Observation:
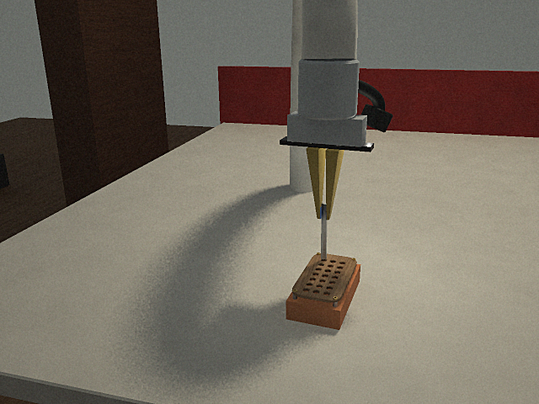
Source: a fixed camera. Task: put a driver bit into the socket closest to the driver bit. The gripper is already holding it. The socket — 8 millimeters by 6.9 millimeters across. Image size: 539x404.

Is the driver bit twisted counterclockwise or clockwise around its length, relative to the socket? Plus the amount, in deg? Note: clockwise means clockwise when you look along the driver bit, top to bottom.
Unclear from this view: probably between 59° clockwise and 18° counterclockwise. I'd look again from closer, or from another side.

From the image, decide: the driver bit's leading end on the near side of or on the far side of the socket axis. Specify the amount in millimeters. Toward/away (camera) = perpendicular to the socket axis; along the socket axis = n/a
Unclear from this view: probably between 7.0 mm to the near side and 6.0 mm to the far side. A closer look or another angle would help.

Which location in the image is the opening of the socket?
[323, 259]

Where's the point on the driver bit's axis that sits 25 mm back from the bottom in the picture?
[323, 240]

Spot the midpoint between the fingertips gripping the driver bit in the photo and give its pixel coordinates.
[323, 218]

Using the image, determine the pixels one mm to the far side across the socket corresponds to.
0.4

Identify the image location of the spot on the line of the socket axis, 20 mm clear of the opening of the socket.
[324, 245]

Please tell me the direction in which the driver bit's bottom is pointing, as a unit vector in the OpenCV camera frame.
[0.02, 0.95, 0.30]

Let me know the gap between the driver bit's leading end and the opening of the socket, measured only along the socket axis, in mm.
2.2

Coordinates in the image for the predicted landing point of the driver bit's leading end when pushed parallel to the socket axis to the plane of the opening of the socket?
[323, 260]

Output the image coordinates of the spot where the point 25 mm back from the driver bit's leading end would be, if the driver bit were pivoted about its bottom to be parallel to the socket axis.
[324, 240]
